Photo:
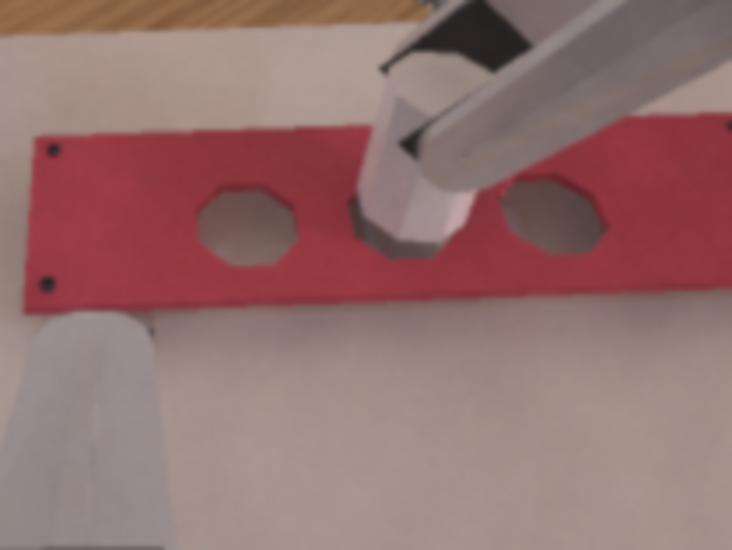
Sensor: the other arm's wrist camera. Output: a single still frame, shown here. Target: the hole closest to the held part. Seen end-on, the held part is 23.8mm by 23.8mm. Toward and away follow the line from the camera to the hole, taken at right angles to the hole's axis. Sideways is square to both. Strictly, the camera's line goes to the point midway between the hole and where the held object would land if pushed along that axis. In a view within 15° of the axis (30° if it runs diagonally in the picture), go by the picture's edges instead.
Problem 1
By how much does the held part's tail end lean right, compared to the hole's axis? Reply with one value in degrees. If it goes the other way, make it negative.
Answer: 1

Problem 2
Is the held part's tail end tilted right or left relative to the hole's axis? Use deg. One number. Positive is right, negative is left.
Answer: 1

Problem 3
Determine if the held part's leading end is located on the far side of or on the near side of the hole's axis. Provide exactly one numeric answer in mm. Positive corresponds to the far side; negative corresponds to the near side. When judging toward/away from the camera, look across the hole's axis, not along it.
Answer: 1

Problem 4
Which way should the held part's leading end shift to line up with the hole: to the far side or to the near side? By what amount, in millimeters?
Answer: Near side, 1 mm

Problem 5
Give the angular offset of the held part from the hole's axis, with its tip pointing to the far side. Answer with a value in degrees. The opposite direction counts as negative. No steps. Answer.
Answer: -9

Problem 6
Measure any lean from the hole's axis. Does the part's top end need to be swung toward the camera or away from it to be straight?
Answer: The top end needs to be swung toward the camera.
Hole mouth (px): (400, 217)
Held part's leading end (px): (409, 204)
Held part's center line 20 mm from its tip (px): (430, 140)
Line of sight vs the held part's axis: 48 deg
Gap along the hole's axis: 4 mm
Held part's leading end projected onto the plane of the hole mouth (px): (406, 214)
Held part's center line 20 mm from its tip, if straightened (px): (425, 149)
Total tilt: 9 deg
